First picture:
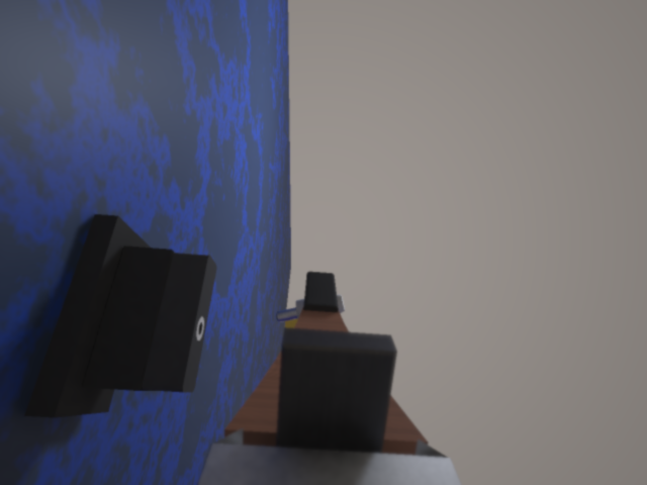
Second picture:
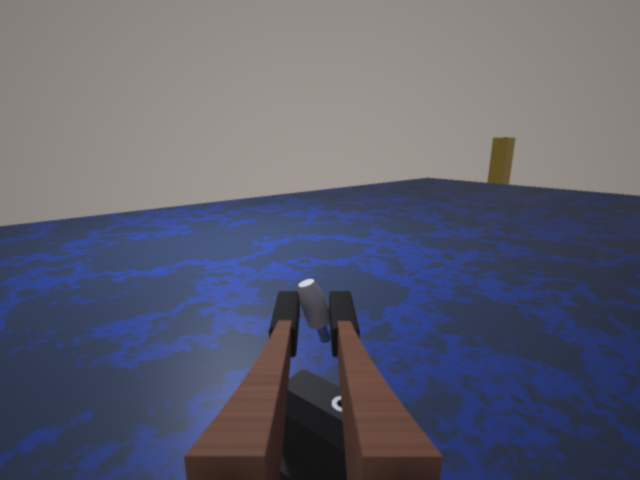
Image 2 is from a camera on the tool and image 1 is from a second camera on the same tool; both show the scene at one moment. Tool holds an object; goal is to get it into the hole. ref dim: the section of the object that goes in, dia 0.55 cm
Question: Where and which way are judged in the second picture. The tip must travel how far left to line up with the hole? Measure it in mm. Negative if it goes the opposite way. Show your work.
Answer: Tip at (326, 340), hole at (342, 403)
Gap along the axis ≈ 37.5 mm
Pushed straight in, it lands at (325, 403)
Its miss has a component of 17.1 px left
Scale that way ≈ 1.88 px/mm
Offset = 17.1 / 1.88 = 9.1 mm
Answer: -9.1

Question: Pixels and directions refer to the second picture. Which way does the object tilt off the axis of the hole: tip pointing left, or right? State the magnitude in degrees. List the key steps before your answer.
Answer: Tip at (326, 340)
30 mm back along its center line: (308, 288)
If it were straight, that would be at (327, 285)
The difference has a component of 18.8 px left
At about 2.06 px/mm, that's 18.8 / 2.06 = 9.1 mm
Its rear end leans asin(9.1 / 30) = 18° that way, so its tip points right
Answer: 18° right

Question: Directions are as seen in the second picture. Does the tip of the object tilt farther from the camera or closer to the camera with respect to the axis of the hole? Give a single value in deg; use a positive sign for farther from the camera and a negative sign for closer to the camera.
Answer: +1

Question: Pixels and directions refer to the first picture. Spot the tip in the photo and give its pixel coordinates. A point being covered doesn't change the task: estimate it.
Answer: (277, 317)

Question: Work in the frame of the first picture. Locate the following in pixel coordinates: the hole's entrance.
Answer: (200, 328)

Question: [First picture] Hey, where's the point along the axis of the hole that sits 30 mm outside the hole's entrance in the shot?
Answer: (261, 332)

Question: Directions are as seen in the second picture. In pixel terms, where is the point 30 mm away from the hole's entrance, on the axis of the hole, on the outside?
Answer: (343, 353)

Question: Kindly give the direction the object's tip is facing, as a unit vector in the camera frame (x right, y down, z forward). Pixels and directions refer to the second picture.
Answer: [0.30, 0.92, 0.25]

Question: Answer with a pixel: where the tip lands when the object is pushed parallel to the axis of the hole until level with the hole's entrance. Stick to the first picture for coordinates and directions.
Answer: (200, 311)

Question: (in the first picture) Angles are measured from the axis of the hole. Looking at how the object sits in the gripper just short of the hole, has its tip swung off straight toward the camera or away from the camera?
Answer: Its tip has swung 9° away from the camera.

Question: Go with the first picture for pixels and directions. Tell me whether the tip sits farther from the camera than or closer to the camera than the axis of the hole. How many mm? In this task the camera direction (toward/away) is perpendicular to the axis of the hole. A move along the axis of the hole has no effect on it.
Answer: 4.3 mm closer

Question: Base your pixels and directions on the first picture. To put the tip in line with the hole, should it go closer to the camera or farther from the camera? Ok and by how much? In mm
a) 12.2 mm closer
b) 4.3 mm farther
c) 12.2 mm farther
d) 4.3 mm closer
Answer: b
